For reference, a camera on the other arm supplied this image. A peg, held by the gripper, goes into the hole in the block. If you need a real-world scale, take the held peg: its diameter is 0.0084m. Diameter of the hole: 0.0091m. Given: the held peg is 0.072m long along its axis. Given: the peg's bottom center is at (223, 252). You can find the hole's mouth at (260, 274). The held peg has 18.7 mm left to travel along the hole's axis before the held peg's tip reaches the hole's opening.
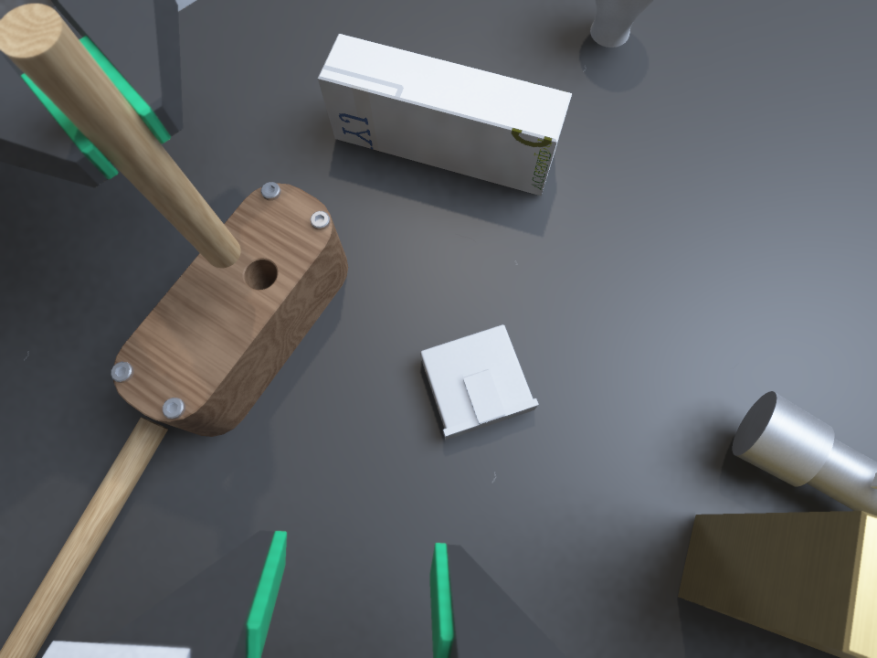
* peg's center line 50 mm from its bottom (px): (116, 130)
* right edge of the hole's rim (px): (276, 274)
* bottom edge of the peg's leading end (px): (221, 268)
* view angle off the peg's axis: 30°
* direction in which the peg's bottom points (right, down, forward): [0.00, 0.27, 0.96]
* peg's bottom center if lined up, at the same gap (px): (237, 244)
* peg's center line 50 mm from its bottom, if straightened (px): (114, 121)
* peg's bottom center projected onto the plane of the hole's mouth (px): (247, 281)

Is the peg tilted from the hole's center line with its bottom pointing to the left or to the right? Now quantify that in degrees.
left, 1°

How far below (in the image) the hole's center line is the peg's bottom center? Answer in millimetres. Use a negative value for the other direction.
2.2

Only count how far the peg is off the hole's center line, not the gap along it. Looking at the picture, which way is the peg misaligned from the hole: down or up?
Down

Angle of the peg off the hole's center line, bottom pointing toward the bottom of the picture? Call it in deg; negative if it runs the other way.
-2

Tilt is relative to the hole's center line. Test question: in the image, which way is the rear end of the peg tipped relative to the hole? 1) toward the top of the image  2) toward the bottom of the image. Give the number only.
2
